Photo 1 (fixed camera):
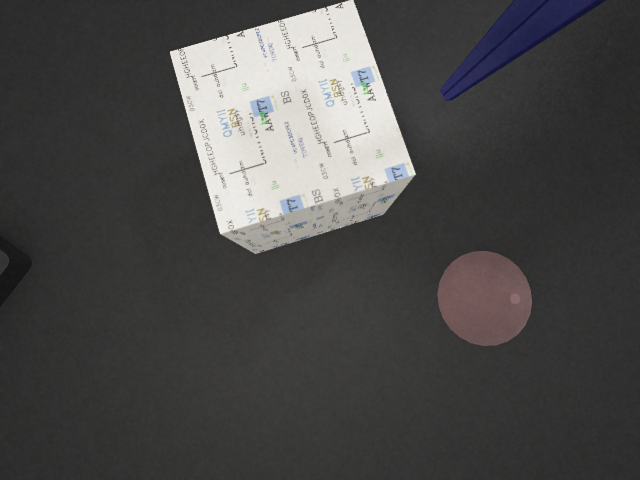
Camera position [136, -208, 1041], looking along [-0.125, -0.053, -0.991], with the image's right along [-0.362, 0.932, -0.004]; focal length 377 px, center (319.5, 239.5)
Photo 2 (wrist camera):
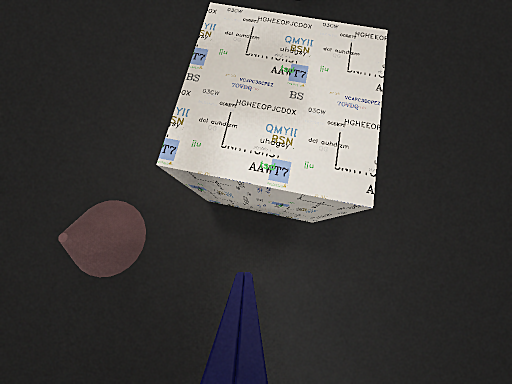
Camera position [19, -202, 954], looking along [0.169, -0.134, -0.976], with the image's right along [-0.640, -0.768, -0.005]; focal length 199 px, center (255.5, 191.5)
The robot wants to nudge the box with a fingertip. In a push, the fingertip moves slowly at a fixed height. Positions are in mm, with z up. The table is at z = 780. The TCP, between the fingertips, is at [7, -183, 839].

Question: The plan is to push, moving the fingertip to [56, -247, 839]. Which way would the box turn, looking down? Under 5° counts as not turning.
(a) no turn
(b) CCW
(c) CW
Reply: a
